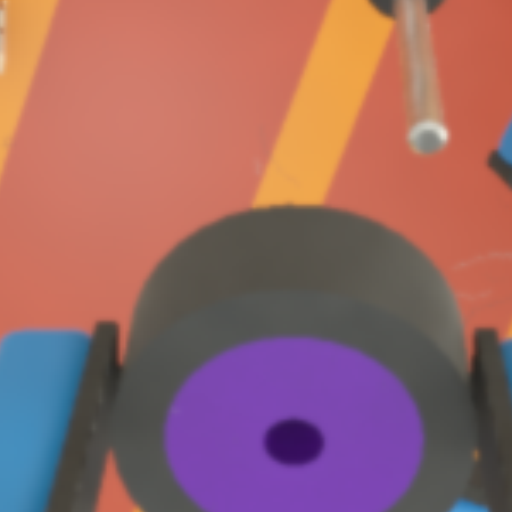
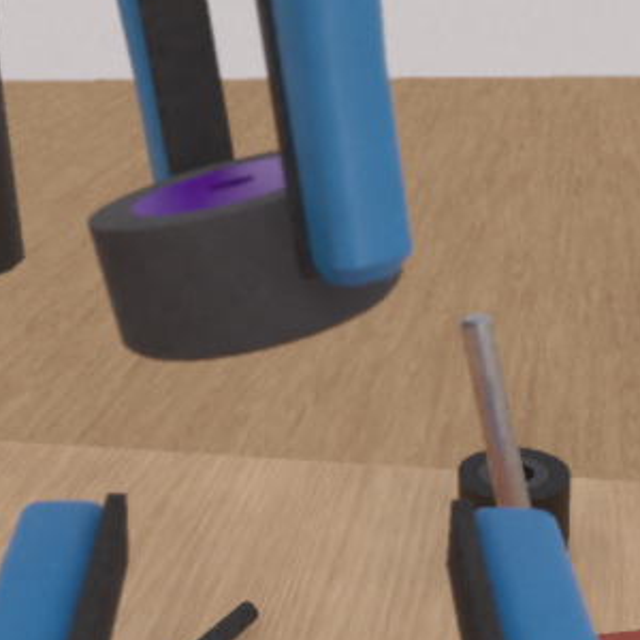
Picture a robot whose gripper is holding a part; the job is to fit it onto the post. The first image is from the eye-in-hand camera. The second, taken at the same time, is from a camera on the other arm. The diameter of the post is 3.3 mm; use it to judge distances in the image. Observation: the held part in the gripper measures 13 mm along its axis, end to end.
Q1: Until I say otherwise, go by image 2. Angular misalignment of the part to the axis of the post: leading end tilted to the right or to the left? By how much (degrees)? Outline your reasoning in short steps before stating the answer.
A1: Leading end at [263, 308]
10 mm back along its center line: [238, 213]
If it were straight, that would be at [238, 213]
The difference has a component of 0.0 px to the right
At about 10.18 px/mm, that's 0.0 / 10.18 = 0.0 mm
Its tail end leans asin(0.0 / 10) = 0° that way
Answer: 0°
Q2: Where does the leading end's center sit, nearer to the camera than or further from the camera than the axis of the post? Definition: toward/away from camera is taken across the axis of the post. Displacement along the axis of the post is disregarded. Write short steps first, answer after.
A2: Image 2: leading end at [263, 308], post at [473, 317]
Image 1: leading end at [297, 342], post at [427, 141]
Let g be the gap along the axis, d the offset away from image 2's camera, and s the offset to the right in image 2
s ≈ -20.1 mm
In image 2 it looks 5.1 mm out along the axis: 0.95 g + 0.31 d + 0.03 s = 5.1
In image 1 it looks -13.4 mm across the axis (right is positive): -0.82 d + 0.57 s = -13.4
Solving: g = 5.2 mm, d = 2.4 mm
Answer: Further
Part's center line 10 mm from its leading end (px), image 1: [294, 417]
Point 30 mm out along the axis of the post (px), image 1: [456, 360]
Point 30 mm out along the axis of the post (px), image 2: [409, 14]
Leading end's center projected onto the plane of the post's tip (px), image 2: [275, 355]
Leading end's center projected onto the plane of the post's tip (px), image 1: [298, 307]
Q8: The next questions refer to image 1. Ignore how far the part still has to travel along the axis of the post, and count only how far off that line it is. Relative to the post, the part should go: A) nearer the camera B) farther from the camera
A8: A
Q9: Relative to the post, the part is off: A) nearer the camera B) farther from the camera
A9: B
